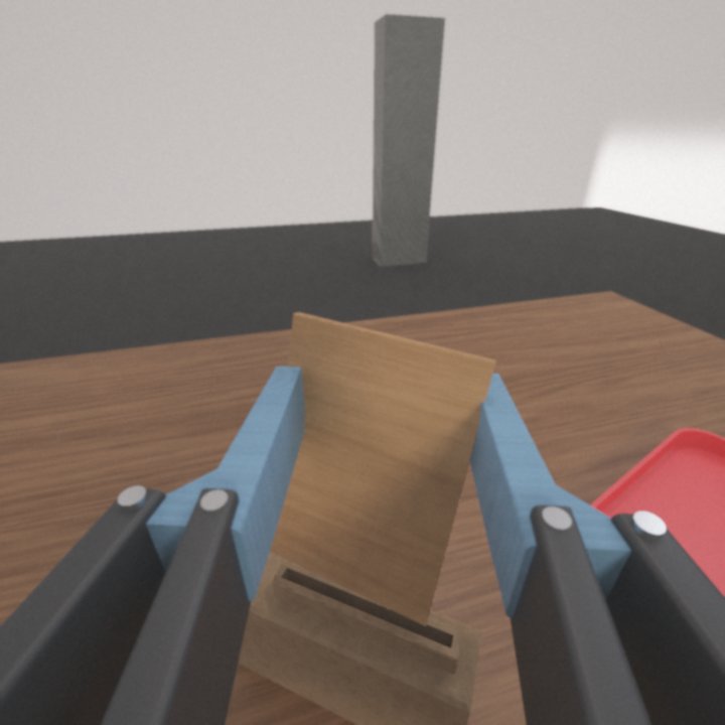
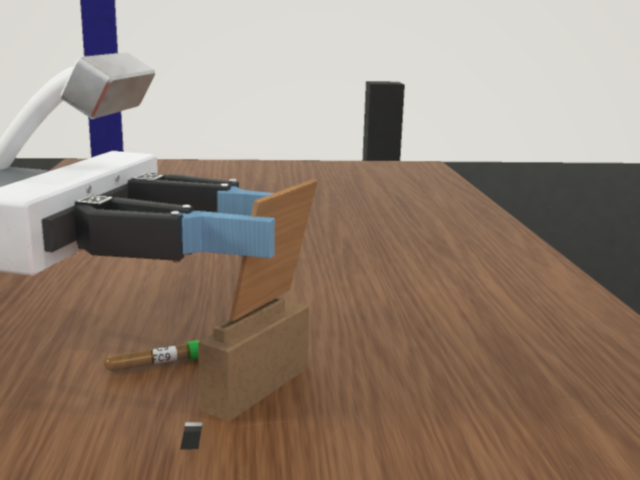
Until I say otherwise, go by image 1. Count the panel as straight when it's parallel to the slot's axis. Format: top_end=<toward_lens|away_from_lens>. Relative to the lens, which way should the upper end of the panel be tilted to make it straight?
top_end=toward_lens

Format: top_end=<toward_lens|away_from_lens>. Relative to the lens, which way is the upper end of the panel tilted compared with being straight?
top_end=away_from_lens

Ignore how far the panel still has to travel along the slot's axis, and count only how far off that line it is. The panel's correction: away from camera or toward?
Toward the camera.

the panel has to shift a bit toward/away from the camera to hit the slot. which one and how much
toward, 5.2 mm

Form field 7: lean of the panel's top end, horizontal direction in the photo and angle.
Right, 10°

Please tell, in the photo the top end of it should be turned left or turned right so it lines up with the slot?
left

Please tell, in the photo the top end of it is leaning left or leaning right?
right

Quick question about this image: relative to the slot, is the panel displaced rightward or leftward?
It's displaced leftward.

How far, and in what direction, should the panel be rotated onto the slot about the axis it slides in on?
2 degrees counterclockwise

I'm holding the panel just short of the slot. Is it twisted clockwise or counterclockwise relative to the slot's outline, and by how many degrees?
Clockwise, 2 degrees.

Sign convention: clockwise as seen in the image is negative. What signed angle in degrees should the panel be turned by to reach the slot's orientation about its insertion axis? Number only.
2

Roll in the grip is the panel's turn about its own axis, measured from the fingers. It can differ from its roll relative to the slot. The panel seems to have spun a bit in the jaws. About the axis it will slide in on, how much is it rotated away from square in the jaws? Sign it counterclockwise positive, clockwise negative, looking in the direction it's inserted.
-19°

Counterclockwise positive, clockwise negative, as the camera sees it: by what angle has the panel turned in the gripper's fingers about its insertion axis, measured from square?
-19°
